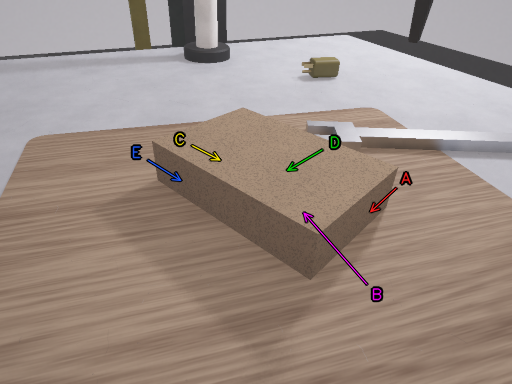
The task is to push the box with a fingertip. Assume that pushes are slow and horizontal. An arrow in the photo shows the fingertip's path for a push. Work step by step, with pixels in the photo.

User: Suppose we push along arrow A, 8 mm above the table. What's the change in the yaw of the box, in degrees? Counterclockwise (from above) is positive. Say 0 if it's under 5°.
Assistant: Center of mass: [269, 174]
Path: [396, 188] to [370, 211]
Looking along the push, its line passes 85 mm left of the center of mass.
Pushing on the left turns it clockwise.
Answer: -13
